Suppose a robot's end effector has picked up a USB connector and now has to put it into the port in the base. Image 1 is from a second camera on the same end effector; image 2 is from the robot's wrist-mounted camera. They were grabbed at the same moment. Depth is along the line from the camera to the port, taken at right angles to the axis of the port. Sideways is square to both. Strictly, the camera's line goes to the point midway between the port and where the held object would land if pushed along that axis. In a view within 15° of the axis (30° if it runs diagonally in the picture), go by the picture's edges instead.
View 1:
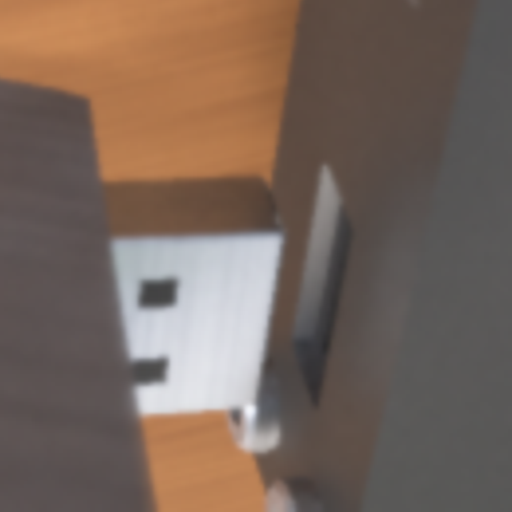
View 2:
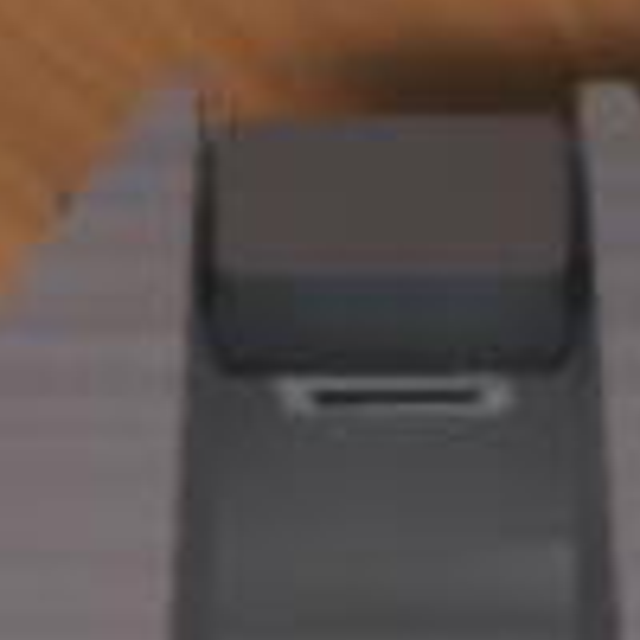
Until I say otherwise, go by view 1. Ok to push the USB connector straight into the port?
Yes. It's lined up and straight, so push it straight in.
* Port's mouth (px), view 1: [320, 291]
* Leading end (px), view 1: [261, 293]
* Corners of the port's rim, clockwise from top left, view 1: [324, 160], [353, 230], [316, 414], [291, 343]
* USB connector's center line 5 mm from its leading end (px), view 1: [159, 299]
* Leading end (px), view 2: [393, 349]
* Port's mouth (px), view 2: [396, 365]
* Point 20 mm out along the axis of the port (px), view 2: [396, 277]
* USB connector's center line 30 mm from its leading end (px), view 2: [390, 200]
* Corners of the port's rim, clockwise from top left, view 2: [278, 319], [513, 317], [515, 410], [278, 413]
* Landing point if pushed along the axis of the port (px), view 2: [393, 360]
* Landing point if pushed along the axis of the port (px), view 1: [318, 289]

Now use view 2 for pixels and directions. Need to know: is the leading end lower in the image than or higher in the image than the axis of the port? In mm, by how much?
0 mm
